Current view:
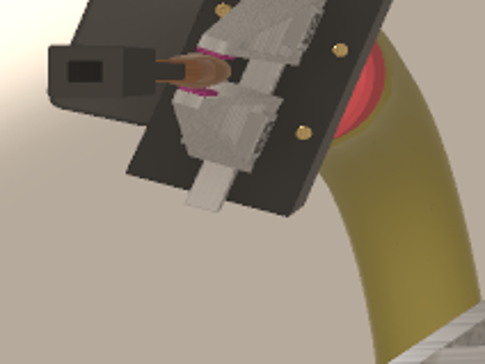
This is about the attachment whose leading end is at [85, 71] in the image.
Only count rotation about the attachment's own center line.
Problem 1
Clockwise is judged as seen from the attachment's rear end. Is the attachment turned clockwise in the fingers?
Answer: Yes
